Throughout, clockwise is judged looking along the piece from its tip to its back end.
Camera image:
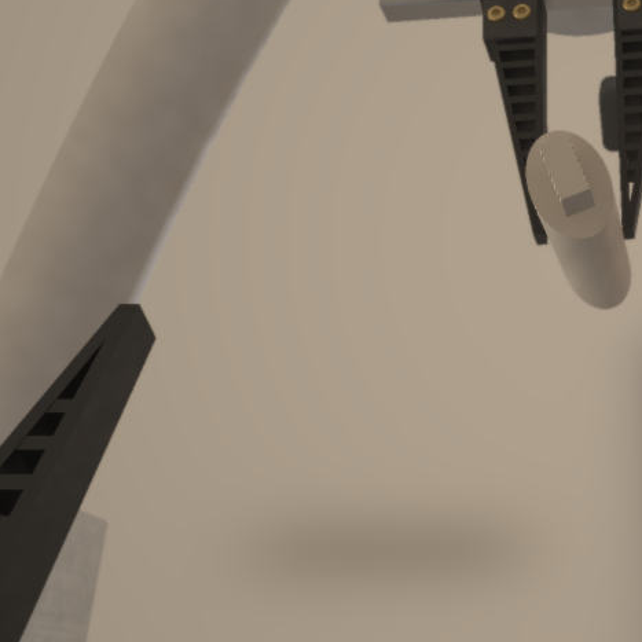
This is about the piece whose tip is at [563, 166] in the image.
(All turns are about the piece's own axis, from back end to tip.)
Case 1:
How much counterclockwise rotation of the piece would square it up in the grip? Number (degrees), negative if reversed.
-20
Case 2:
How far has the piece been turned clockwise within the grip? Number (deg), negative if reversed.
-20
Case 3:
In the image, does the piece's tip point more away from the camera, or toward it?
toward
